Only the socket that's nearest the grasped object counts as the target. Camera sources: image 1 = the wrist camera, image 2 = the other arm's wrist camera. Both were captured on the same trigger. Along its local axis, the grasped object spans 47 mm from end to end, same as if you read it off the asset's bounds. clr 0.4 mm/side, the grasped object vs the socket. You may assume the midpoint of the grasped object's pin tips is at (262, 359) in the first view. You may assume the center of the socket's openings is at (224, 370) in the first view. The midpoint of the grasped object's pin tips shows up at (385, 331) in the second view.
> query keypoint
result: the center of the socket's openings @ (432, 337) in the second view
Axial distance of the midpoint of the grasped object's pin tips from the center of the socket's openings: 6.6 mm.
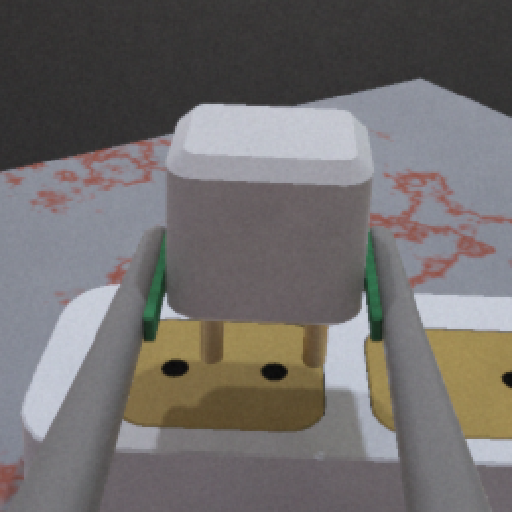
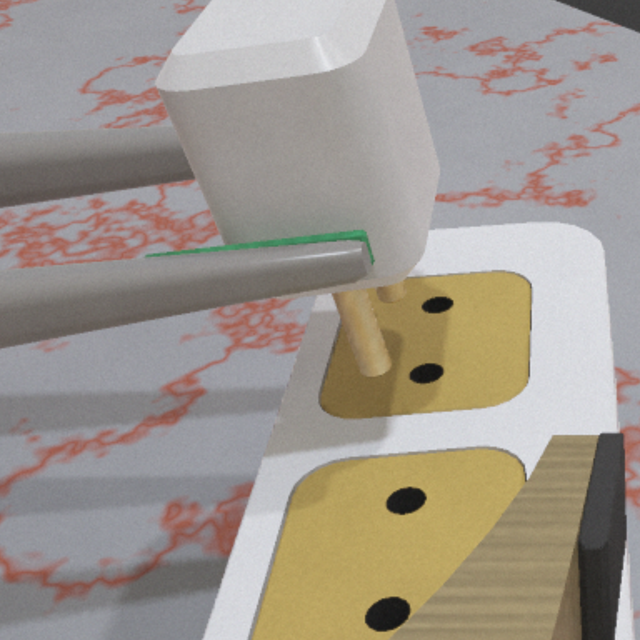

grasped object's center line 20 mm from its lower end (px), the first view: (266, 268)
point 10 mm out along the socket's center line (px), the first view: (225, 325)
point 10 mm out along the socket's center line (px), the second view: (420, 283)
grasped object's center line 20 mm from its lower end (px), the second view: (344, 211)
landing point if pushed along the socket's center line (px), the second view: (394, 367)
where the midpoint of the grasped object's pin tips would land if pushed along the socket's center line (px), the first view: (261, 389)
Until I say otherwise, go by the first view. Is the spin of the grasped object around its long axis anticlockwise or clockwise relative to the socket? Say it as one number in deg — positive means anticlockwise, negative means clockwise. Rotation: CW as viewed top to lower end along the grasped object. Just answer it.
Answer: 0
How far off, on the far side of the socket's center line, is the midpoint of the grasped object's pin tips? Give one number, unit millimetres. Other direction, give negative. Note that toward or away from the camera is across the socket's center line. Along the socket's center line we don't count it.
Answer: -5.3
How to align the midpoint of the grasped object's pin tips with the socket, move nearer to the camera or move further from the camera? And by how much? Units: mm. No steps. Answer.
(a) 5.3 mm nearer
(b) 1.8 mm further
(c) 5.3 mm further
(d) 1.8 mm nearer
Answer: c
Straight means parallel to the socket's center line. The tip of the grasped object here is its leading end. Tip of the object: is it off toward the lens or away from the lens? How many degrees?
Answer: Away from the lens, 4°
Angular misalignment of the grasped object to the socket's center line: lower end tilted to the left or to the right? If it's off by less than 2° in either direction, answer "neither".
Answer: neither
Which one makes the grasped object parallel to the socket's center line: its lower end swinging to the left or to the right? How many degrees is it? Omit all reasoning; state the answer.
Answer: 0°
